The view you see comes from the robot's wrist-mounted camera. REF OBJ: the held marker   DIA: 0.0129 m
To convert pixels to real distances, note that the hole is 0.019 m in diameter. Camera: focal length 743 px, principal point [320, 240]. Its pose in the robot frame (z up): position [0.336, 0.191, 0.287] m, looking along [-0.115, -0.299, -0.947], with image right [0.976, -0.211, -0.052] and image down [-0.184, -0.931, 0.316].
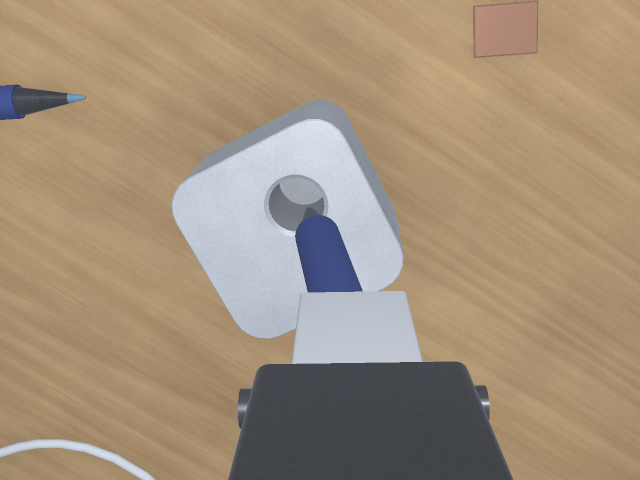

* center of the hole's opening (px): [296, 206]
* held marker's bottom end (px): [308, 206]
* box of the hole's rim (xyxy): [268, 178, 323, 232]
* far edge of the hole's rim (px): [289, 231]
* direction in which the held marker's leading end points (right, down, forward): [-0.12, -0.37, 0.92]
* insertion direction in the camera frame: [0.05, -0.32, 0.95]
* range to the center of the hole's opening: 25.2 cm
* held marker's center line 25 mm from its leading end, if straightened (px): [302, 230]
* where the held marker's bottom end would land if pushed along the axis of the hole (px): [310, 197]
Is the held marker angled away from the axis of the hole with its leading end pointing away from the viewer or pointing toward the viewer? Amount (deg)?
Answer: 1 degree toward
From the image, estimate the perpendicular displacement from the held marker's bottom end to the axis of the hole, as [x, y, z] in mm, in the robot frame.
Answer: [-5.4, -2.0, 0.0]
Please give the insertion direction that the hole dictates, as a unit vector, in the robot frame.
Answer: [0.00, 0.00, -1.00]
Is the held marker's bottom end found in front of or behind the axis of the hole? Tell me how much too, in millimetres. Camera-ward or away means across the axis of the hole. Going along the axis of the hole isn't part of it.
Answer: 4 mm in front
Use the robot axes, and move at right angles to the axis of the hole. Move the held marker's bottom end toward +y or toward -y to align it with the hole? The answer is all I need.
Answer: -y
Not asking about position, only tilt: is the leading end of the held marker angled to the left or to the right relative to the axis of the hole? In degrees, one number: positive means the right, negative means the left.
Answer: -10
